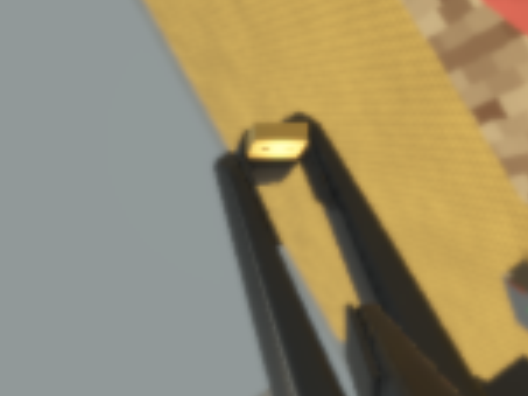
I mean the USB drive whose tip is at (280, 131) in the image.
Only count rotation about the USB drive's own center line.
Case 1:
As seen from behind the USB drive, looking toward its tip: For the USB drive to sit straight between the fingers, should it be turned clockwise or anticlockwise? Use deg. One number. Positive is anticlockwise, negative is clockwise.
-29
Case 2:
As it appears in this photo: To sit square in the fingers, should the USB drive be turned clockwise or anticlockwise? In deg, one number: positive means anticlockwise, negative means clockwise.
29
